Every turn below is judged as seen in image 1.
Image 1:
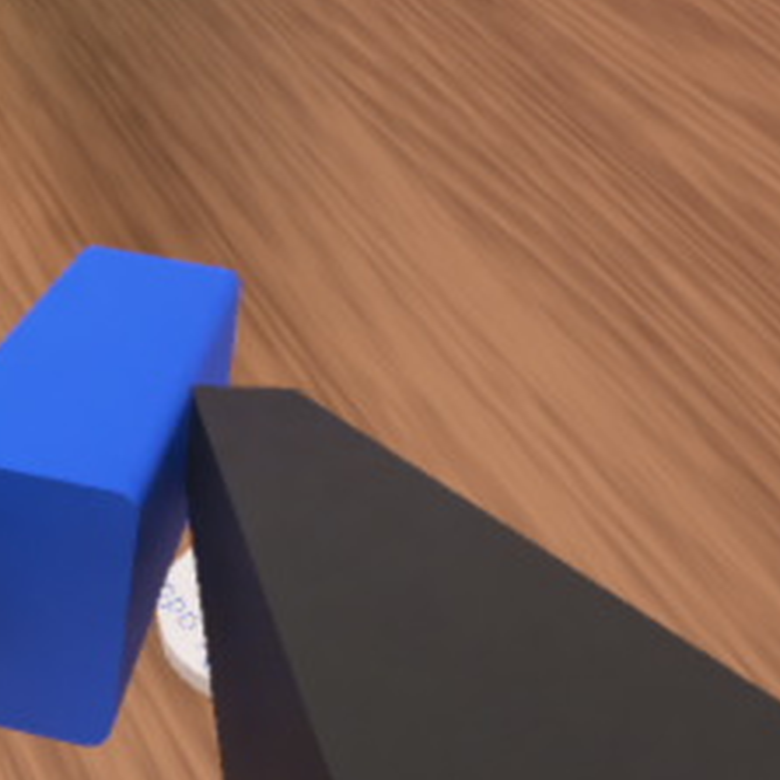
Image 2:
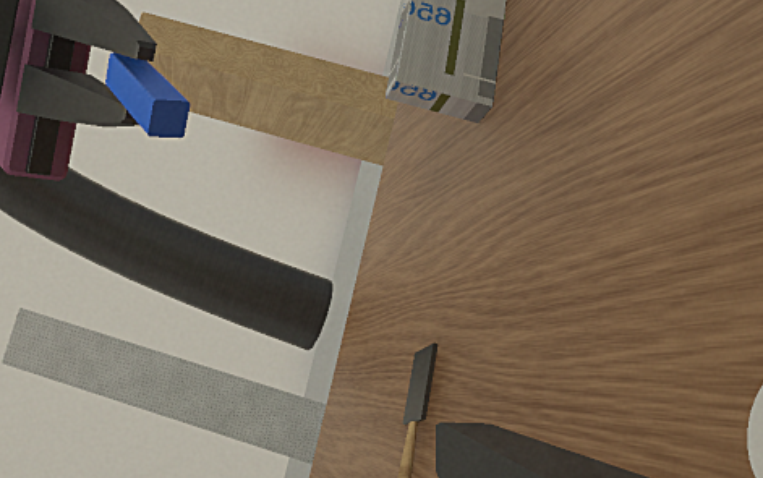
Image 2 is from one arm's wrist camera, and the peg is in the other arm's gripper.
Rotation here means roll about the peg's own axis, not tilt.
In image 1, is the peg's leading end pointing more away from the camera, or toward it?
away

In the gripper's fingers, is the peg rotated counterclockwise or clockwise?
clockwise
